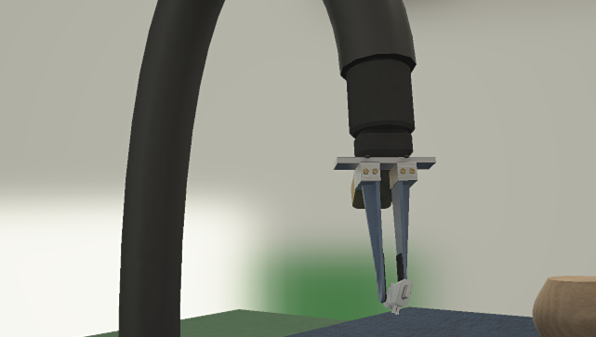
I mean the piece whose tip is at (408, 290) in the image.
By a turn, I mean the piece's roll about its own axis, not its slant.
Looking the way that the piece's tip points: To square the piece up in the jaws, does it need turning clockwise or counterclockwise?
Clockwise

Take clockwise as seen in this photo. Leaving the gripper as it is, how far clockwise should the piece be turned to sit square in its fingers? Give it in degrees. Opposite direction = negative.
-20

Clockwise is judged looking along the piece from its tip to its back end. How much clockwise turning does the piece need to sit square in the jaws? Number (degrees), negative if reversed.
-20

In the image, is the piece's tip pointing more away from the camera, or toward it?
Toward

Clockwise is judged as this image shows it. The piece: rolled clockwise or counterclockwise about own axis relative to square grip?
Clockwise
